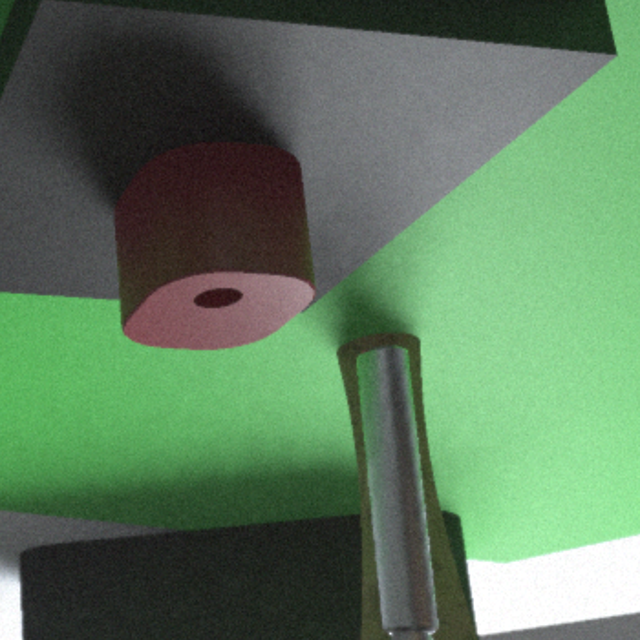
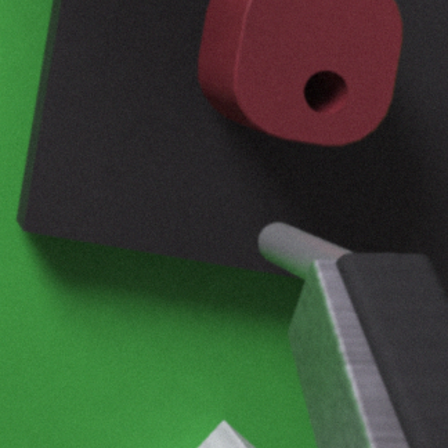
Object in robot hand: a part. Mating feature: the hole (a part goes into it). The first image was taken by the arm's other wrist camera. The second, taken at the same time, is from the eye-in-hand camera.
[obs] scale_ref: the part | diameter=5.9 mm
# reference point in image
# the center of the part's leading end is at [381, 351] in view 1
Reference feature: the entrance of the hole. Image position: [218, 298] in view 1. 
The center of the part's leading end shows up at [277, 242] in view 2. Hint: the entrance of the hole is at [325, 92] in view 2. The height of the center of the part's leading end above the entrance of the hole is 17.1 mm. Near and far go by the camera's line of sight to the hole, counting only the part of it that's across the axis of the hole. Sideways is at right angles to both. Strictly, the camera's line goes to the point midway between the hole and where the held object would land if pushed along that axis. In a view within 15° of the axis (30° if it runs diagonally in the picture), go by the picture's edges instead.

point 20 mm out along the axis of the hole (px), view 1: [230, 425]
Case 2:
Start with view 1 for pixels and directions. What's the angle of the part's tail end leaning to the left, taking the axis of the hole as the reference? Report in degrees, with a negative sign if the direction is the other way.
1.4
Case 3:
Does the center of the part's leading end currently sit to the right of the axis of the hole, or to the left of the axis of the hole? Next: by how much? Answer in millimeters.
right, 19.6 mm
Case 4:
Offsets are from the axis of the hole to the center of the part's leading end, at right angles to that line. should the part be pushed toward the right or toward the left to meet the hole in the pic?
toward the left
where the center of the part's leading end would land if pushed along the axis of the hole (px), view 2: [240, 218]
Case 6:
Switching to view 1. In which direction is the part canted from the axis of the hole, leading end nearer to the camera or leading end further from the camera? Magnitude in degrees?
nearer, 3.3°
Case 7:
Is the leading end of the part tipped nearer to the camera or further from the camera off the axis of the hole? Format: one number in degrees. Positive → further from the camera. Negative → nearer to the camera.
-3.3
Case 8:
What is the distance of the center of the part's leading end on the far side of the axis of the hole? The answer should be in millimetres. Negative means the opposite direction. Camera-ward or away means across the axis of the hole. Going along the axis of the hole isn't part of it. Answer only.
-14.0
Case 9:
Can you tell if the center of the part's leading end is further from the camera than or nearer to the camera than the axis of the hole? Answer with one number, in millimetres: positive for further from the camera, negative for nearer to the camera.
-14.0
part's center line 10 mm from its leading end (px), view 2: [302, 254]
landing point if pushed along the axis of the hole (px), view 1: [364, 230]
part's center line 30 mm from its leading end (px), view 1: [406, 589]
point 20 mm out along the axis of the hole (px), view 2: [379, 106]
